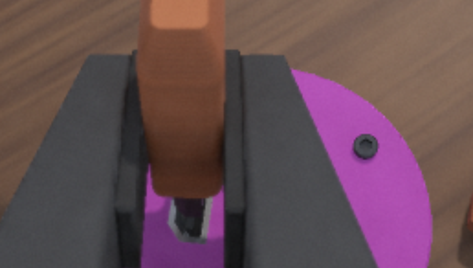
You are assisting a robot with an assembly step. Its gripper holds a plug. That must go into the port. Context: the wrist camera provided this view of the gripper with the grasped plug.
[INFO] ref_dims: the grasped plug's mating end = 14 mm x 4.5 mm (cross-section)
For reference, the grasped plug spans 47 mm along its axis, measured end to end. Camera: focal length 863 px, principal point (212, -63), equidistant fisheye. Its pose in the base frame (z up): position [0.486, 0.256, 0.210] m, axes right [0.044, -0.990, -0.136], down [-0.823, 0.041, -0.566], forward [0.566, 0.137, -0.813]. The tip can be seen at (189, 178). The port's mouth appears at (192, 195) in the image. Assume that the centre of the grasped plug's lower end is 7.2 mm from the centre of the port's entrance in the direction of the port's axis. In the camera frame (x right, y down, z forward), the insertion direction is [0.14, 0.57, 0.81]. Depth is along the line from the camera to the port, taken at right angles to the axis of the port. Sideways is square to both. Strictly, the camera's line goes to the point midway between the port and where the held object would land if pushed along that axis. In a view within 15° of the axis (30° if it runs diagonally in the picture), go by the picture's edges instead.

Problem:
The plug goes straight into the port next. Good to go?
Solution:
No. Tilt the plug's tail end 11 degrees left and 4 degrees closer to the camera, pivoting on its tip. Twist it 9 degrees clockwise, as seen from its tail end. Shift the plug 1 mm left. Then slide it straight in.

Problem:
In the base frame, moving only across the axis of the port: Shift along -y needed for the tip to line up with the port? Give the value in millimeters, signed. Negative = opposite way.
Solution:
0

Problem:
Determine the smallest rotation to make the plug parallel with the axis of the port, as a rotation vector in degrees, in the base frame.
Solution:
[-7, -8, 0]
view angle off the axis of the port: 20 degrees
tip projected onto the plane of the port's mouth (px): (195, 192)
